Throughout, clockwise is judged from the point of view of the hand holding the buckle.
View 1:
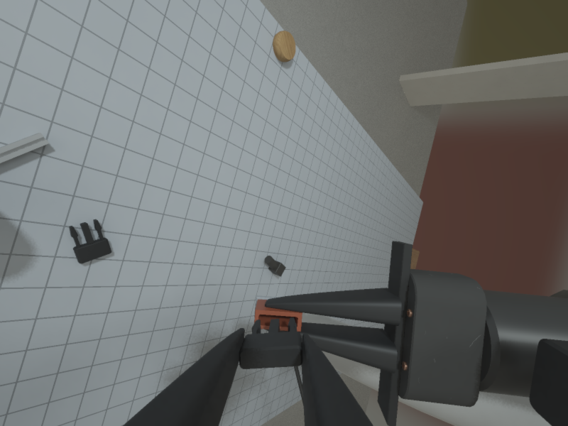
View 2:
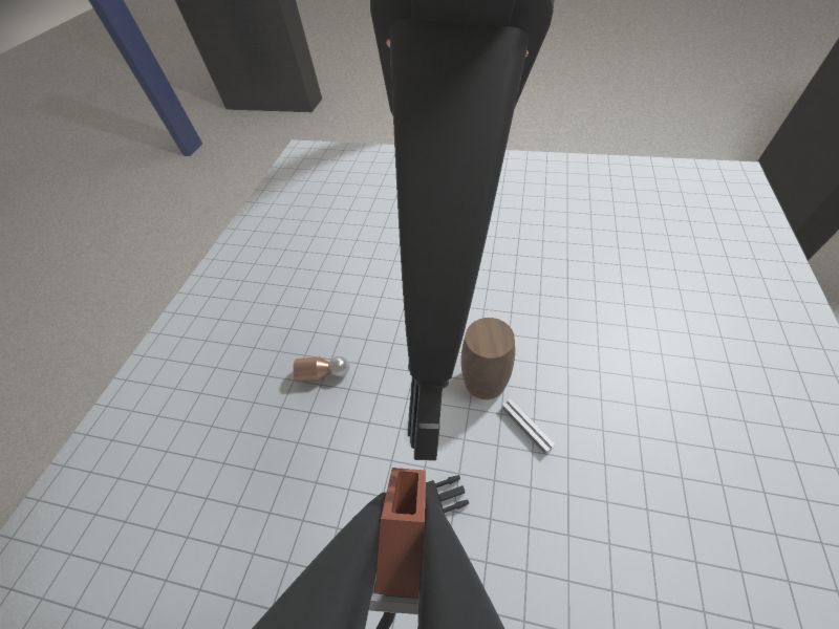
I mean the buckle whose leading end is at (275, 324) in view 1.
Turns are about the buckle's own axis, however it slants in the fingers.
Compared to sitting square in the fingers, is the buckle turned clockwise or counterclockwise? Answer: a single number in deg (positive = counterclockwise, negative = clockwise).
8.5
